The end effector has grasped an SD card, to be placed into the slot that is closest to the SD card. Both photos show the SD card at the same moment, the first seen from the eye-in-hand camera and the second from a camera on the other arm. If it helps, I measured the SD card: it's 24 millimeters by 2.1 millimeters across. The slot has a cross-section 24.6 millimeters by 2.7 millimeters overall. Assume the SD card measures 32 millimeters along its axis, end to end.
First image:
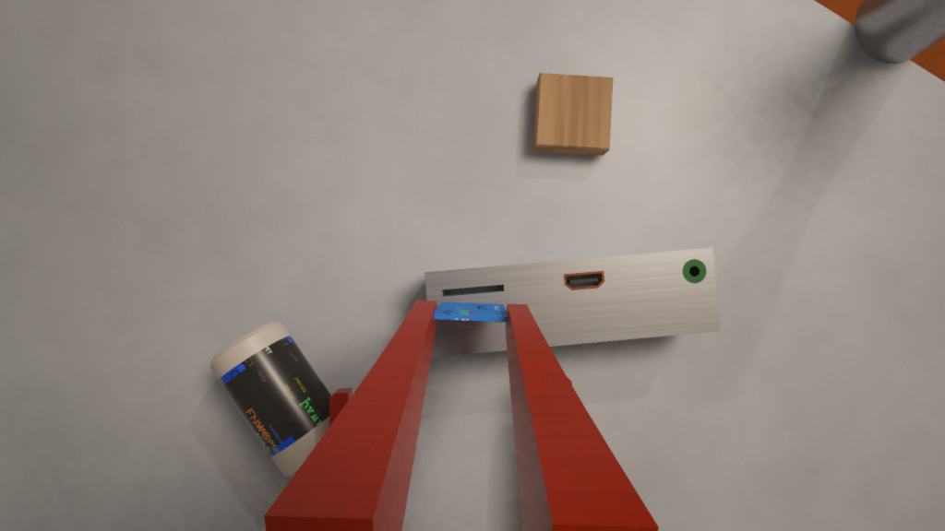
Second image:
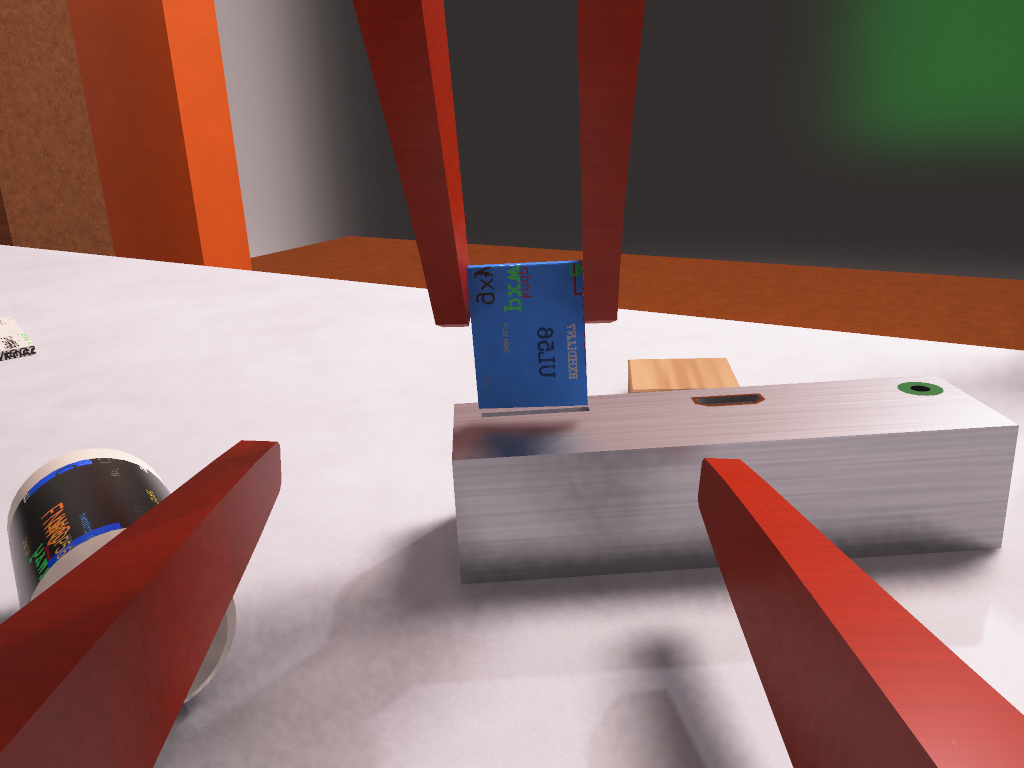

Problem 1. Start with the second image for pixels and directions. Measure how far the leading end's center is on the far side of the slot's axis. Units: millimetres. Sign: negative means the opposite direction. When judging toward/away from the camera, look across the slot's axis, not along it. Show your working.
Leading end at (533, 405), slot at (535, 412)
Gap along the axis ≈ 3.7 mm
Pushed straight in, it lands at (533, 421)
Its miss has a component of 9.0 px toward the camera
Scale that way ≈ 1.56 px/mm
Offset = 9.0 / 1.56 = 5.8 mm
Answer: -5.8

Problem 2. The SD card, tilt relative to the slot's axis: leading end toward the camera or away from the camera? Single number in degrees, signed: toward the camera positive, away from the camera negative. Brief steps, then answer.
Leading end at (533, 405)
30 mm back along its center line: (524, 273)
If it were straight, that would be at (527, 271)
The difference has a component of 1.6 px toward the camera
At about 0.94 px/mm, that's 1.6 / 0.94 = 1.7 mm
Its back end leans asin(1.7 / 30) = 3° that way, so its leading end points away from the camera
Answer: -3

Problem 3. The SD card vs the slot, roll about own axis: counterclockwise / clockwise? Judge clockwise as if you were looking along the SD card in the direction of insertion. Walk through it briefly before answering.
Across its leading end, its midline runs from (479, 407) to (587, 403)
Matched to the slot, that would run from (479, 410) to (587, 401)
So it's rolled about 7° clockwise
Answer: clockwise

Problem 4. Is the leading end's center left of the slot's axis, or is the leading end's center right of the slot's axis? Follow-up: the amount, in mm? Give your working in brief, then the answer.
Leading end at (533, 405), slot at (535, 412)
Gap along the axis ≈ 3.7 mm
Pushed straight in, it lands at (533, 421)
Its miss has a component of 1.7 px left
Scale that way ≈ 4.44 px/mm
Offset = 1.7 / 4.44 = 0.4 mm
Answer: left, 0.4 mm
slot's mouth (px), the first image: (473, 290)
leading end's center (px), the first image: (472, 305)
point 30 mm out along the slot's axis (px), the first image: (473, 293)
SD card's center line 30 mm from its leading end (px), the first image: (470, 316)
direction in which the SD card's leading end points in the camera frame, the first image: [0.00, -0.04, 1.00]
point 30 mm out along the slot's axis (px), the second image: (530, 282)
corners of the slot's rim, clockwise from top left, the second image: (481, 413), (588, 406), (589, 410), (481, 417)
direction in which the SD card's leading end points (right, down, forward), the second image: [0.07, 0.93, 0.37]
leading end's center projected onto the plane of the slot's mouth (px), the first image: (472, 305)
